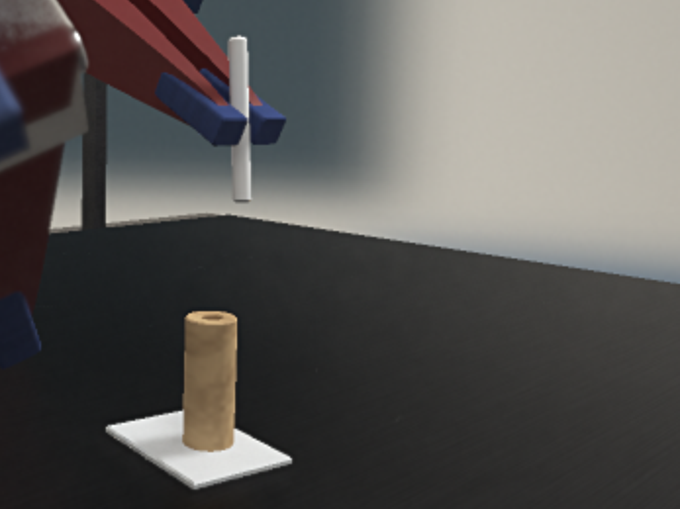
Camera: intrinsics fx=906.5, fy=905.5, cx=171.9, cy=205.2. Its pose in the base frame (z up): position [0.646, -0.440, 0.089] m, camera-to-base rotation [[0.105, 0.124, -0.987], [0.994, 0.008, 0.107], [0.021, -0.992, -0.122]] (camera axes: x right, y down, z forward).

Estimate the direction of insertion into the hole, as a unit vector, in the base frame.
[0.00, 0.00, -1.00]

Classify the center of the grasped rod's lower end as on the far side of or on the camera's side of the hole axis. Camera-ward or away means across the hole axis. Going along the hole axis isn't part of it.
Far side

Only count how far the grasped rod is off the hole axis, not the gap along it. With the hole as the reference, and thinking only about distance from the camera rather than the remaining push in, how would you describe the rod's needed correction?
Closer to the camera

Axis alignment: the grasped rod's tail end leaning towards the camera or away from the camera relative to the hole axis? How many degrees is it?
4.3 degrees away

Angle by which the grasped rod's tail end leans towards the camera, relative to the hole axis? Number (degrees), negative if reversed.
-4.3

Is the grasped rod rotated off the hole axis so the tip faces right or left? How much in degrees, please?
3.3 degrees right

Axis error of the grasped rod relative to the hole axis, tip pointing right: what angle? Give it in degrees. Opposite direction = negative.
3.3

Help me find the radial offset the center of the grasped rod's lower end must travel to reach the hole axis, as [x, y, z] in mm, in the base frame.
[11.8, -9.3, 0.0]

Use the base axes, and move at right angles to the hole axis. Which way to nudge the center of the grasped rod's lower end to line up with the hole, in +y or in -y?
-y
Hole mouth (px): [211, 316]
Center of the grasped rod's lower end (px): [242, 202]
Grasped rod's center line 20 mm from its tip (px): [240, 127]
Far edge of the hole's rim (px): [211, 314]
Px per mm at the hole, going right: 3.9
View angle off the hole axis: 76.1 degrees

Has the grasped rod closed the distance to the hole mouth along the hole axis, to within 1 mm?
No
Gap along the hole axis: 28.5 mm
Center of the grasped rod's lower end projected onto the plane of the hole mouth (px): [238, 306]
